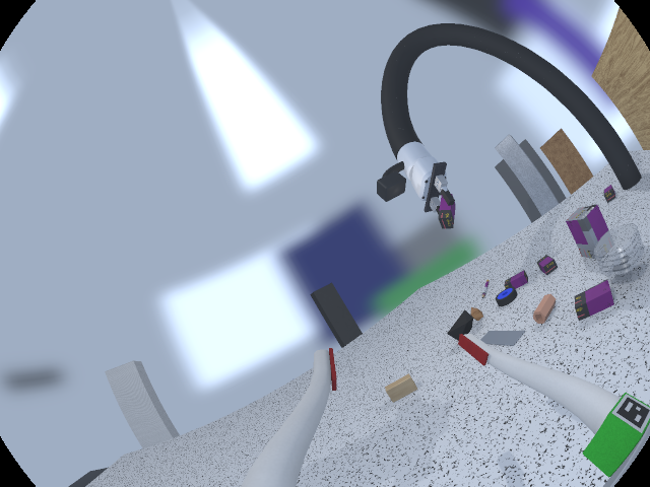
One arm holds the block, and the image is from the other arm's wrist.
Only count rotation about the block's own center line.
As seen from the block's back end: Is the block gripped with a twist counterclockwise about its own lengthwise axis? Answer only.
No
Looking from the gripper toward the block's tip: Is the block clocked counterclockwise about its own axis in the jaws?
No
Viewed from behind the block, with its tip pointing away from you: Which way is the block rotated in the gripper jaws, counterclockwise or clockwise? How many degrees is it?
Clockwise, 26°
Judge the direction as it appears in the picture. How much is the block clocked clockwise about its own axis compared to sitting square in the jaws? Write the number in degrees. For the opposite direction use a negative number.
-26
